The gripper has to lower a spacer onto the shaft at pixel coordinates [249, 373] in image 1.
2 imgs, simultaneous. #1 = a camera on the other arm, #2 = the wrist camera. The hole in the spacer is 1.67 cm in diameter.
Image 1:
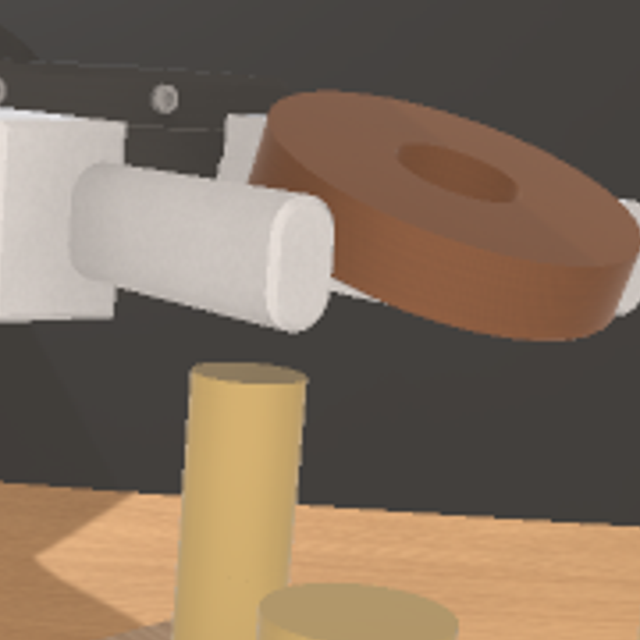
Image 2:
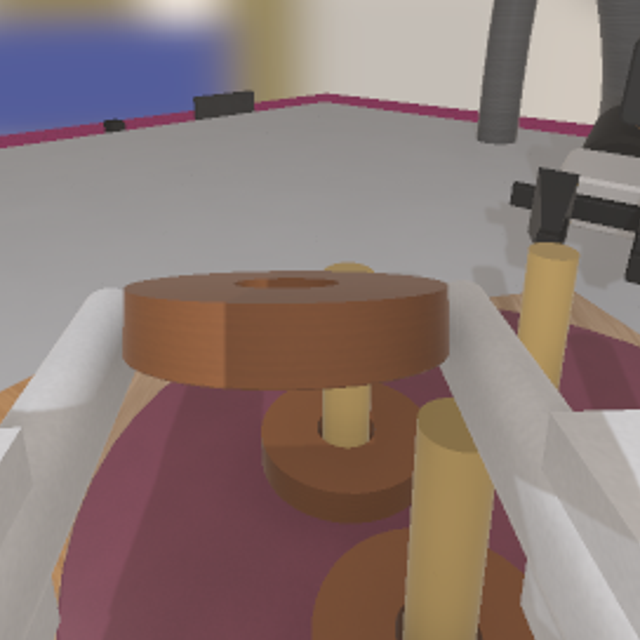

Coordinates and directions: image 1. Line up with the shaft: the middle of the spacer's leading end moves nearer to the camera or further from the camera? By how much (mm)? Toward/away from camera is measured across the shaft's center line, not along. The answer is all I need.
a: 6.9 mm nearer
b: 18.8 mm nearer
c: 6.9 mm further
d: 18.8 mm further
b
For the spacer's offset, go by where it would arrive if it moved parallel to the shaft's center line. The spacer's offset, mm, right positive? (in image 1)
20.9 mm
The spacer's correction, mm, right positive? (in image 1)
-20.9 mm
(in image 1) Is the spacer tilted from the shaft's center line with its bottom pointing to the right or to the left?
left
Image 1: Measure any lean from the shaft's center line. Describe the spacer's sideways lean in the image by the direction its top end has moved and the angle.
Right, 13°
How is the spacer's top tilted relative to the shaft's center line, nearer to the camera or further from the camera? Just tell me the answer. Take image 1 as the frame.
nearer
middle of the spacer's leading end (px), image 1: [433, 243]
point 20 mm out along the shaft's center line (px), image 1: [262, 202]
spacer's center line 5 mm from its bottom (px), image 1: [445, 207]
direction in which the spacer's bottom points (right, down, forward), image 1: [-0.25, 0.86, 0.44]
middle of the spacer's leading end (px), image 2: [287, 346]
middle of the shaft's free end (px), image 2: [458, 423]
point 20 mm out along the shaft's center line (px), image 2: [468, 315]
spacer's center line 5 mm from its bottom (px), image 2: [286, 314]
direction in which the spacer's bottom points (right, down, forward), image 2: [0.01, 1.00, -0.03]
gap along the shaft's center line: 15.1 mm
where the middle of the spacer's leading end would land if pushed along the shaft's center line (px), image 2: [288, 426]
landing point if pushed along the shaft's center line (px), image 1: [422, 361]
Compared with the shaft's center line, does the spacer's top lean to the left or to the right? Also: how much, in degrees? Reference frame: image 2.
left, 3°
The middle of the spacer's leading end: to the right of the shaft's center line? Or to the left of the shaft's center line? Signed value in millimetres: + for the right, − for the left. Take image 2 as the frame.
-27.7
